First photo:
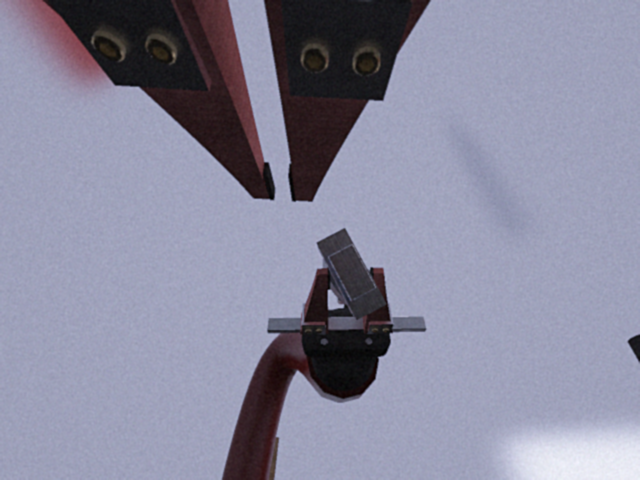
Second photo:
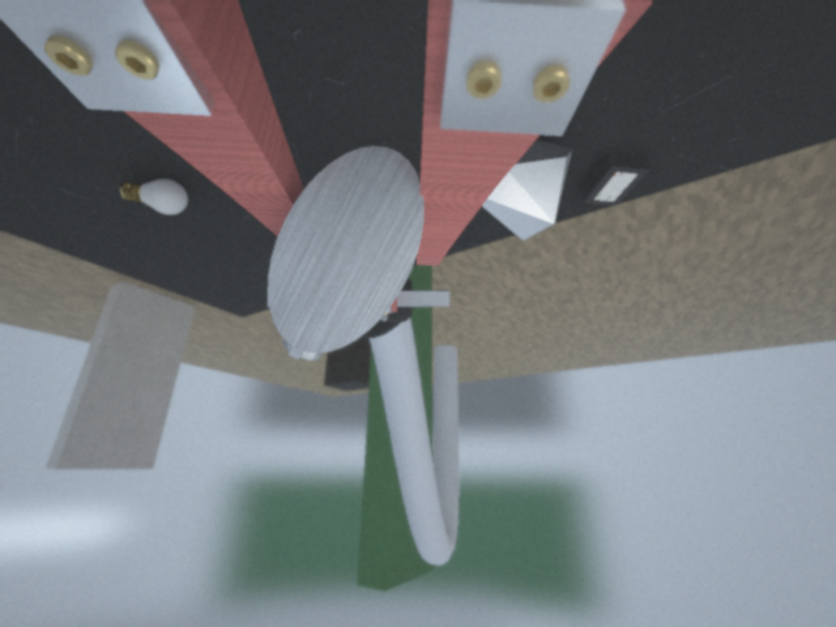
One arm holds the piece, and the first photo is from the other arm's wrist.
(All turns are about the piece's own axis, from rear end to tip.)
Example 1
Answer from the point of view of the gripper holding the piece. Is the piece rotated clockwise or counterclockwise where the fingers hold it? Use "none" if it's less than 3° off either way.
clockwise
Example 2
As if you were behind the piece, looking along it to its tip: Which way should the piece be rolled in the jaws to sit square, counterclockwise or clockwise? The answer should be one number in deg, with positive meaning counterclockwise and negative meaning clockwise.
26.6
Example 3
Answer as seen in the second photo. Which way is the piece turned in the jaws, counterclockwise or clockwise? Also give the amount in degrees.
clockwise, 26.6°
